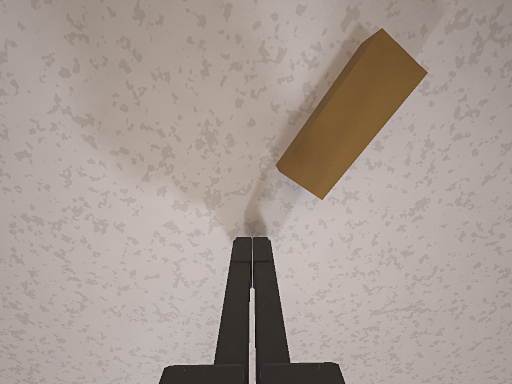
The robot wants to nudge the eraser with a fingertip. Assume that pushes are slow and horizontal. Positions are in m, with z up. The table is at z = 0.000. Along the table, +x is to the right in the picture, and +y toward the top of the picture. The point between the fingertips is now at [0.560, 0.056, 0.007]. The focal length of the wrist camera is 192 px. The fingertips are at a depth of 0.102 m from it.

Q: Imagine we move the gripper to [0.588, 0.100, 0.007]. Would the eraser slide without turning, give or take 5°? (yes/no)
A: yes

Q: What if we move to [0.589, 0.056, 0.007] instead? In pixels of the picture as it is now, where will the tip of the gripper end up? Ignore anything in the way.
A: [305, 249]
